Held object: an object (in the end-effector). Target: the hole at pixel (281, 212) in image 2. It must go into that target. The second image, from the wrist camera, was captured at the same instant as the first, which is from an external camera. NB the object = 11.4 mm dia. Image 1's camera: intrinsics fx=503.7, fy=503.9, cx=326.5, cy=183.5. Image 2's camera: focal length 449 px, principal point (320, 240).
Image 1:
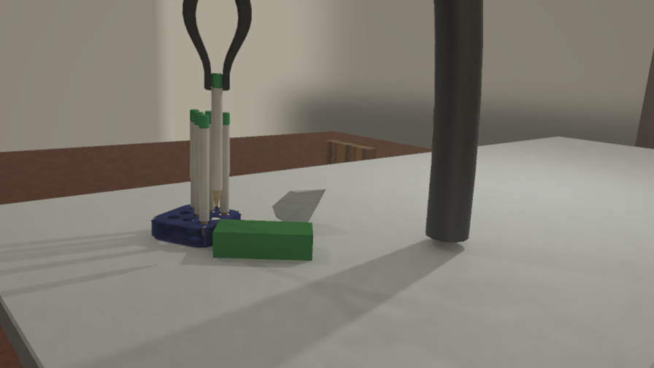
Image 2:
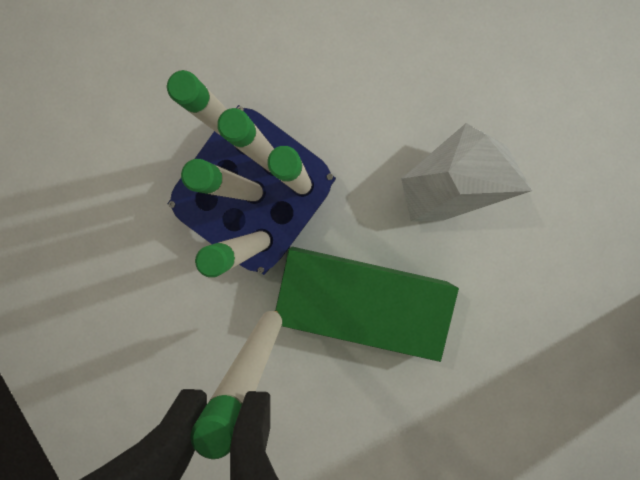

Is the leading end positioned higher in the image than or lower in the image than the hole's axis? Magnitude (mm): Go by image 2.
56.8 mm lower
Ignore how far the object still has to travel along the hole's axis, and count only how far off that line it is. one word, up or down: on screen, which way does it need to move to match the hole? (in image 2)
up
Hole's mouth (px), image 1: (214, 217)
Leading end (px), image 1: (216, 211)
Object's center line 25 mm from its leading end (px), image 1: (216, 189)
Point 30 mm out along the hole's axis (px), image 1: (214, 193)
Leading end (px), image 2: (276, 311)
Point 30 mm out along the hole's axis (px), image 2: (276, 212)
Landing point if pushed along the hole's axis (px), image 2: (280, 302)
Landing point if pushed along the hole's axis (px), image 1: (216, 233)
